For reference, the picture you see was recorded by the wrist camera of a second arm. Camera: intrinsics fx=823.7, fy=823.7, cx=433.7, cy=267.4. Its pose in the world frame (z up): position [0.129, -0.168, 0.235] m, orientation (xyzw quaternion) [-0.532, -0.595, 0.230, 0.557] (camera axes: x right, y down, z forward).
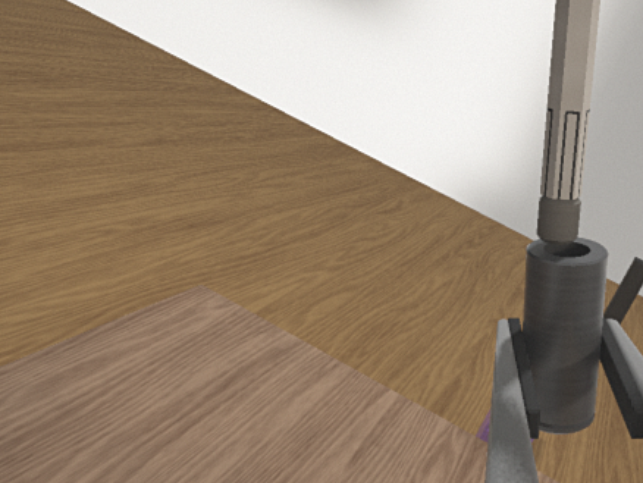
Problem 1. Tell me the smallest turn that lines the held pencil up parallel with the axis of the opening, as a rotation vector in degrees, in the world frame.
[3, 3, 1]
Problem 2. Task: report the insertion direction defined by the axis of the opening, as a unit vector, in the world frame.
[0.01, 0.42, -0.91]
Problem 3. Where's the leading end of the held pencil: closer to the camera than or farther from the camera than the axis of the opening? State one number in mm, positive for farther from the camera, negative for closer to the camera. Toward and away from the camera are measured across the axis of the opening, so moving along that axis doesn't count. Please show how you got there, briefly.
Leading end at [556, 240], opening at [567, 249]
Gap along the axis ≈ 1.3 mm
Pushed straight in, it lands at [556, 246]
Its miss has a component of 1.6 px farther from the camera
Scale that way ≈ 1.82 px/mm
Offset = 1.6 / 1.82 = 0.9 mm
Answer: 0.9
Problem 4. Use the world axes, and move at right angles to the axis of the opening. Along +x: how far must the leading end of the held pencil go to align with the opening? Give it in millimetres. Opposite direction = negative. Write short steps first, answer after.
Move right ≈ 2.1 mm, along [0.34, 0.85, 0.40]
Move farther from the camera ≈ -0.9 mm, along [-0.94, 0.32, 0.14]
x: 2.1 × 0.34 + -0.9 × -0.94 = 1.6 mm
Answer: 1.6
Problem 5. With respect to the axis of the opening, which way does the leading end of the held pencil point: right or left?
left
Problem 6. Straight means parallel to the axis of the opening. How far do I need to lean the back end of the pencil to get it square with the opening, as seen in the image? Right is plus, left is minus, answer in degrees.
-2°
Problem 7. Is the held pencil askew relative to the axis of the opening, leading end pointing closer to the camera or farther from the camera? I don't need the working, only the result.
closer
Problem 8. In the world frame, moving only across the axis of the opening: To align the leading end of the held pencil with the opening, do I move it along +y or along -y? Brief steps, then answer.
Move right ≈ 2.1 mm, along [0.34, 0.85, 0.40]
Move farther from the camera ≈ -0.9 mm, along [-0.94, 0.32, 0.14]
y: 2.1 × 0.85 + -0.9 × 0.32 = 1.5 mm
Answer: +y
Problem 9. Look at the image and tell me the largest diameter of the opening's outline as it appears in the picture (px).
47
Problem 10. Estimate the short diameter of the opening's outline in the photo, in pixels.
16
